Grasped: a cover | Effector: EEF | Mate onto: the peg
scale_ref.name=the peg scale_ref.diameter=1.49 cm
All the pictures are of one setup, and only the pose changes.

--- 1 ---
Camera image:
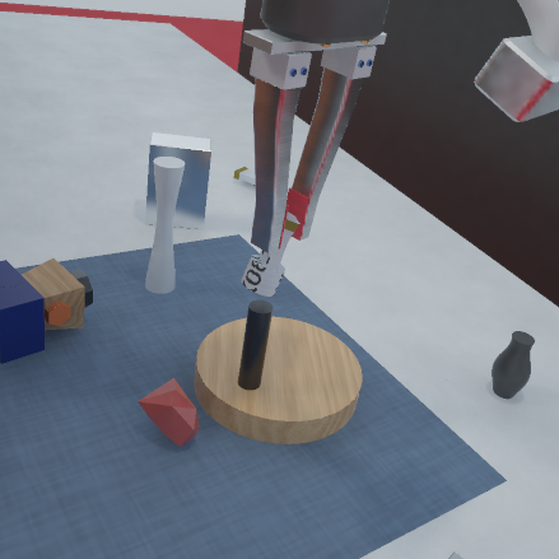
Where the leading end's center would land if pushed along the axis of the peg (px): (255, 303)

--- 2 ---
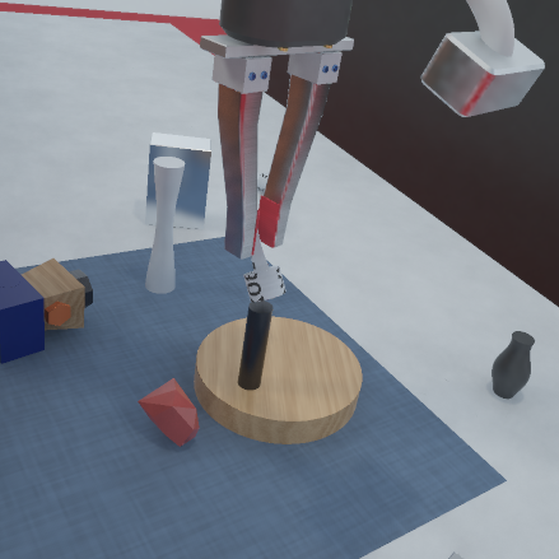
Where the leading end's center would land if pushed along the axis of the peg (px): (266, 309)

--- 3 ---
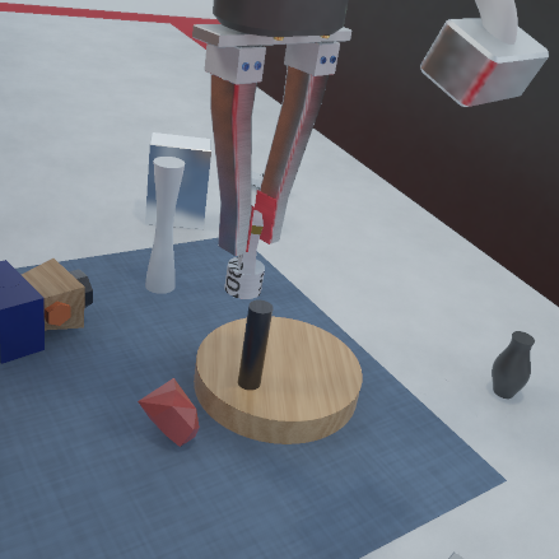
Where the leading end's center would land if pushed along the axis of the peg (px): (240, 303)

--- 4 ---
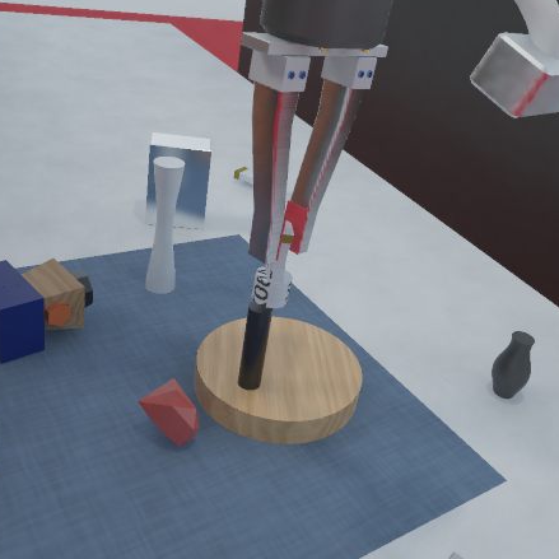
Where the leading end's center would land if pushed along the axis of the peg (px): (268, 307)

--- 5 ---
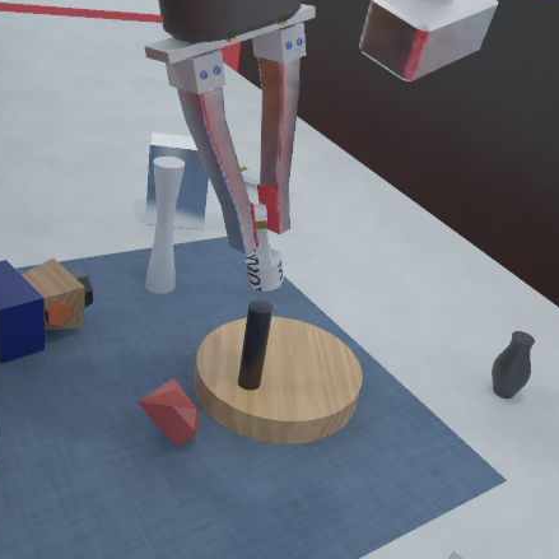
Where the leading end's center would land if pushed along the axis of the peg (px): (263, 298)

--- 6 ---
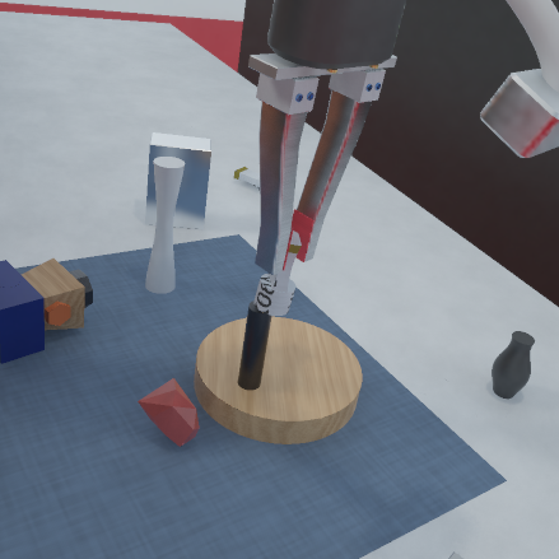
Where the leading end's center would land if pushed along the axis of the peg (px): (271, 308)

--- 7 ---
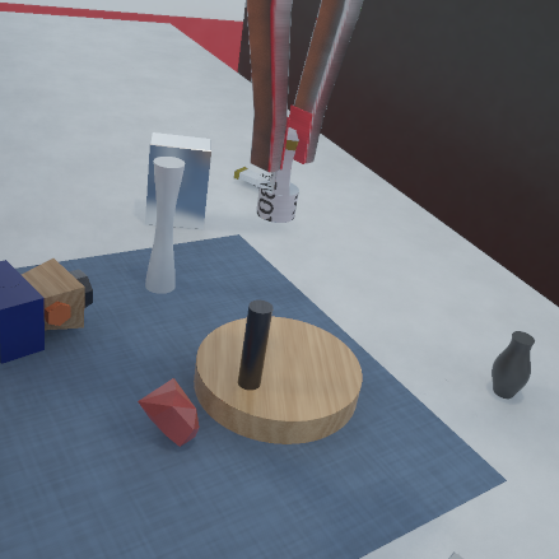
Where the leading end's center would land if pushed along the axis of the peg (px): (261, 306)

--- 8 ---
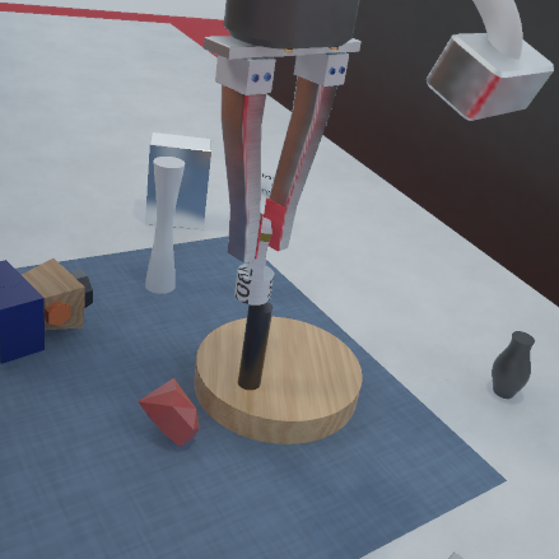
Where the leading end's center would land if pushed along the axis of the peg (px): (251, 301)
